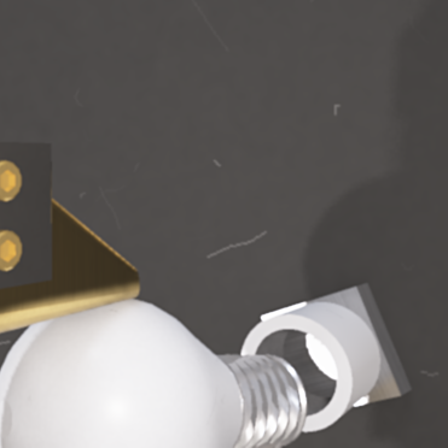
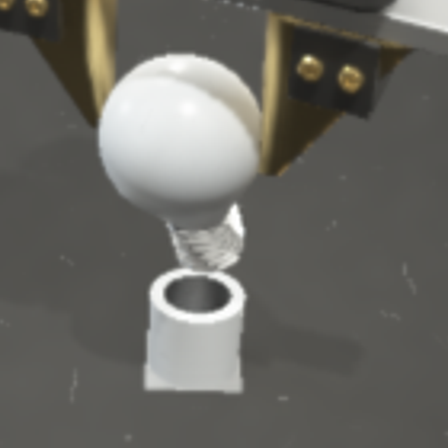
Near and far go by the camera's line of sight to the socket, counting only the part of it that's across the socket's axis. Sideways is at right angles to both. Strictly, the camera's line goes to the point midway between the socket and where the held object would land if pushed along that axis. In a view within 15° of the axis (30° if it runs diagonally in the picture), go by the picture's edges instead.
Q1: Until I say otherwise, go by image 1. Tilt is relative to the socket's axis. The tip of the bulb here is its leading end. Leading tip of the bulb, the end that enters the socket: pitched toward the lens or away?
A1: Toward the lens
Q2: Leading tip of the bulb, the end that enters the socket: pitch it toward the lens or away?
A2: Away
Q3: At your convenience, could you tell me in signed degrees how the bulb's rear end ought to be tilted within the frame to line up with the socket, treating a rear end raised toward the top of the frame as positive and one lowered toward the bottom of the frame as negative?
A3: -17°
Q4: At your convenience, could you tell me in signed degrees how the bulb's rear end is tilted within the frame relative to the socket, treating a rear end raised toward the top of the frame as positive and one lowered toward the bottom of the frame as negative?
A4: +17°
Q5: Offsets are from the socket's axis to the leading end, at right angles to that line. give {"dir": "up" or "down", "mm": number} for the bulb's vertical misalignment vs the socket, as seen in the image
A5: {"dir": "down", "mm": 2.6}
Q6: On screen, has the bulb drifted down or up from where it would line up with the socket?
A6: Down
